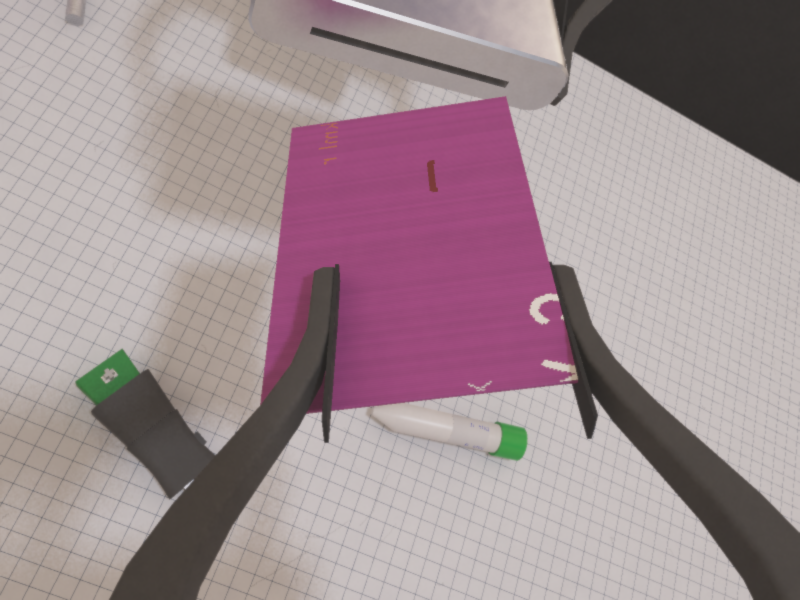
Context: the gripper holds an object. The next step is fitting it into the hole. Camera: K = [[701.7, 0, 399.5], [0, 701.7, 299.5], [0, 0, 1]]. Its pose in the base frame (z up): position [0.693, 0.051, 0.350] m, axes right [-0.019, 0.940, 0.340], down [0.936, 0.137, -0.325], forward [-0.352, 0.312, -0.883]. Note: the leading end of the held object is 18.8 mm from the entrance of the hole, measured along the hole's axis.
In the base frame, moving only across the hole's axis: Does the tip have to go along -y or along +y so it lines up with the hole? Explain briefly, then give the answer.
Move right ≈ 4.8 mm, along [-0.06, 0.92, 0.38]
Move to the far side ≈ 0.0 mm, along [0.14, 0.38, -0.91]
y: 4.8 × 0.92 + 0.0 × 0.38 = 4.4 mm
Final answer: +y
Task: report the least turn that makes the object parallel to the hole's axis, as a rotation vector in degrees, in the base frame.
[-1, 13, 4]
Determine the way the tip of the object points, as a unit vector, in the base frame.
[-0.93, 0.07, -0.37]
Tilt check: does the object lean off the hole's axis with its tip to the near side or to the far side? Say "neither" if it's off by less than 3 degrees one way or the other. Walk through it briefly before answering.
Tip at (397, 113)
50 mm back along its center line: (406, 251)
If it were straight, that would be at (405, 286)
The difference has a component of 28.9 px to the near side
At about 2.51 px/mm, that's 28.9 / 2.51 = 11.5 mm
Its tail end leans asin(11.5 / 50) = 13° that way, so its tip points to the far side
Final answer: far side
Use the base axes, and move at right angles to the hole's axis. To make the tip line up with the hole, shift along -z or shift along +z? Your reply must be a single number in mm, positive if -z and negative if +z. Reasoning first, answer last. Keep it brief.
Move right ≈ 4.8 mm, along [-0.06, 0.92, 0.38]
Move to the far side ≈ 0.0 mm, along [0.14, 0.38, -0.91]
z: 4.8 × 0.38 + 0.0 × -0.91 = 1.8 mm
Final answer: -1.8
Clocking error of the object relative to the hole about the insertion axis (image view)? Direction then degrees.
CCW 29 deg
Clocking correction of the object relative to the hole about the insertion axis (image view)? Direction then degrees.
CW 29 deg
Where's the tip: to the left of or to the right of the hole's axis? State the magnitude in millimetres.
4.8 mm left
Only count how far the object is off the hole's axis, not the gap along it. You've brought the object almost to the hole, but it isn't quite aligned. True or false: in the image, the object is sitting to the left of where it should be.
True
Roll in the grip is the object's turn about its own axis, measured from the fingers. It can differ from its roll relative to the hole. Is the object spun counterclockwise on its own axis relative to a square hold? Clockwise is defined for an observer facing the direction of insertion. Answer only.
yes
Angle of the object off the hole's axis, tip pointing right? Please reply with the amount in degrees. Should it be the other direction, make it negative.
-1
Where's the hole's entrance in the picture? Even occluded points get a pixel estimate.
(413, 58)
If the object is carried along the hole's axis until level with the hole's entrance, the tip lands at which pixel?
(395, 60)
